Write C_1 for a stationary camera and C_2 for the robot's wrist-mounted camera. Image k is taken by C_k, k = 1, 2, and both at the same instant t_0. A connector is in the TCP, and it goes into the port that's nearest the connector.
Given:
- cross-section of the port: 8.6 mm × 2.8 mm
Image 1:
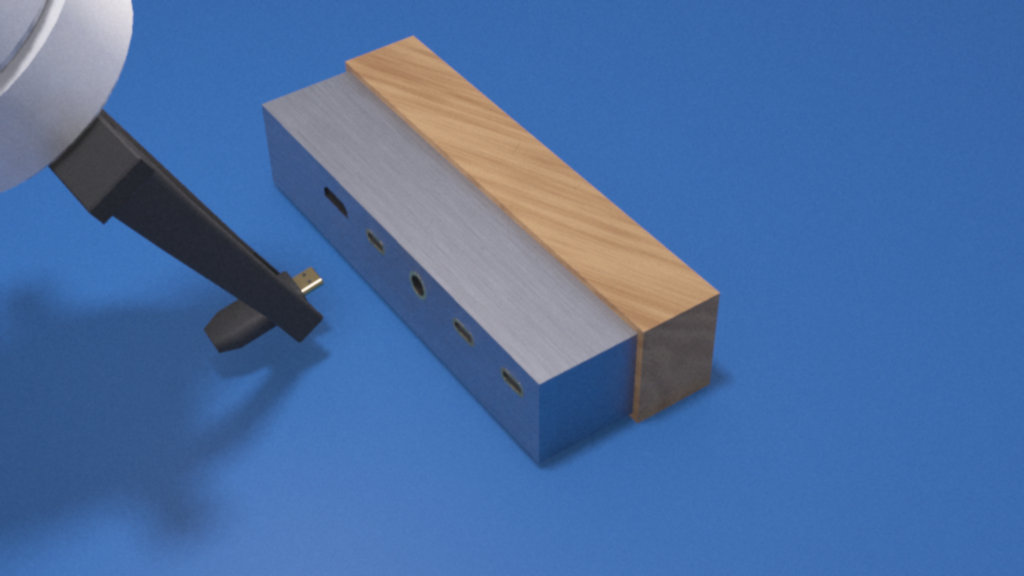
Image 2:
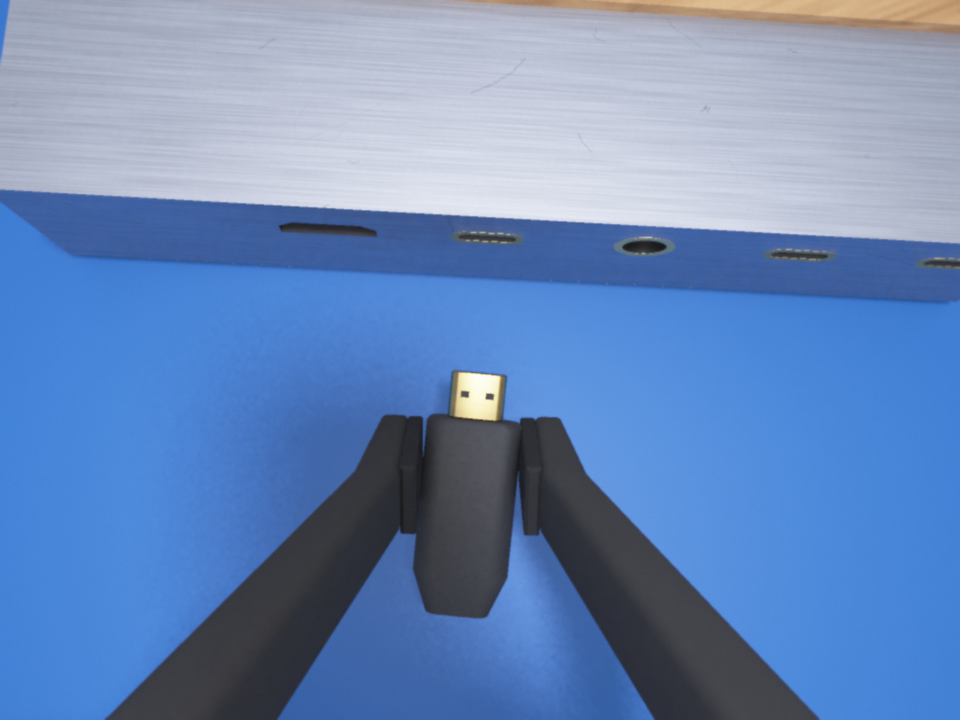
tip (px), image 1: (317, 275)
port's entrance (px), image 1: (375, 241)
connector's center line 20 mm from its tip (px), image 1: (259, 311)
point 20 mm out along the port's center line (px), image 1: (316, 267)
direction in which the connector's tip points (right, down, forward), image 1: [0.82, -0.53, 0.22]
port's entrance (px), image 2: (487, 238)
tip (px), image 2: (479, 372)
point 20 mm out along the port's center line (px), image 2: (481, 370)
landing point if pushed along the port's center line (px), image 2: (485, 244)
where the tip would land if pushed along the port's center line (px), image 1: (375, 249)
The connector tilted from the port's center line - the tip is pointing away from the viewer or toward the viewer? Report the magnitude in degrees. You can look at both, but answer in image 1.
11 deg toward
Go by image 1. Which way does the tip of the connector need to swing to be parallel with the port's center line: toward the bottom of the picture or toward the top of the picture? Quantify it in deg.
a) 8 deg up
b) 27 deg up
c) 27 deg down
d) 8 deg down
d
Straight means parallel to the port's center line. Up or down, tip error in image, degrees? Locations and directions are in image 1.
Up 8°
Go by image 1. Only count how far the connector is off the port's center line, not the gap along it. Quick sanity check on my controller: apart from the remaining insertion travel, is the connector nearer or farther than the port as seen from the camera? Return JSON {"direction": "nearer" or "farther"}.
{"direction": "farther"}
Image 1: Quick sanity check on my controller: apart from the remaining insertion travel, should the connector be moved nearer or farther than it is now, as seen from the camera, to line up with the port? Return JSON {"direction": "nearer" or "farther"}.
{"direction": "nearer"}
